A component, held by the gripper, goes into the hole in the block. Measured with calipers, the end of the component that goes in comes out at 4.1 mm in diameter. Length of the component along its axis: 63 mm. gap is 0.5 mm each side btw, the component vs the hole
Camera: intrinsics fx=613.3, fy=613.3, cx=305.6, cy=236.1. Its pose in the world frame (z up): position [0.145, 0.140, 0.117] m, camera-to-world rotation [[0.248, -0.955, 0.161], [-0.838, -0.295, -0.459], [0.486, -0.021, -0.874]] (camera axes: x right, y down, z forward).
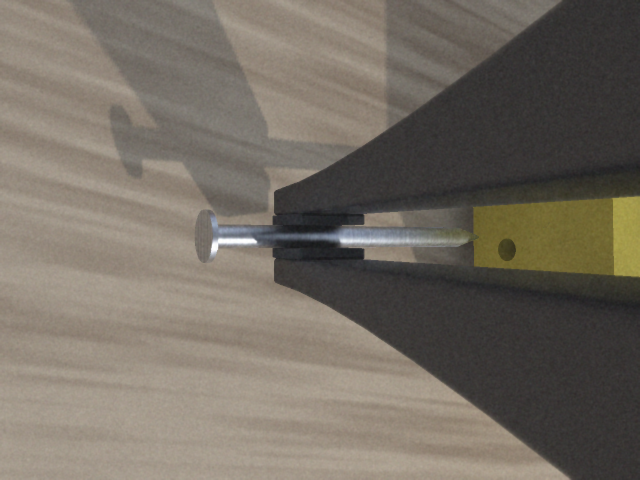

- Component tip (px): (477, 237)
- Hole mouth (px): (506, 249)
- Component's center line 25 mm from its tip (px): (385, 236)
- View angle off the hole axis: 43°
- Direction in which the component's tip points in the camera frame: [0.87, 0.00, 0.49]
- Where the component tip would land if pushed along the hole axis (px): (501, 237)

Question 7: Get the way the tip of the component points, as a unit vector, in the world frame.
[0.29, -0.96, 0.00]

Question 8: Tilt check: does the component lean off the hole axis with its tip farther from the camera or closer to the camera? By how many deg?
0°

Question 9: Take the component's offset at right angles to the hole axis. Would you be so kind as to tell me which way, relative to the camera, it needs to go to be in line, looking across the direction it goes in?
Toward the camera

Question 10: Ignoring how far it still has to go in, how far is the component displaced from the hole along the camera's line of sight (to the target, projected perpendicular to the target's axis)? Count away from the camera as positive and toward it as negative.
+1.5 mm

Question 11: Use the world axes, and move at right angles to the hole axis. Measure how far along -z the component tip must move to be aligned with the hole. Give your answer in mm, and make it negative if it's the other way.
-1.4

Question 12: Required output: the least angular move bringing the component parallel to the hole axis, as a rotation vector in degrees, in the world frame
[0, 0, 0]

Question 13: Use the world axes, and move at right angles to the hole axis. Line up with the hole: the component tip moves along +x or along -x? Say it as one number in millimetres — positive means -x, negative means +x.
2.7
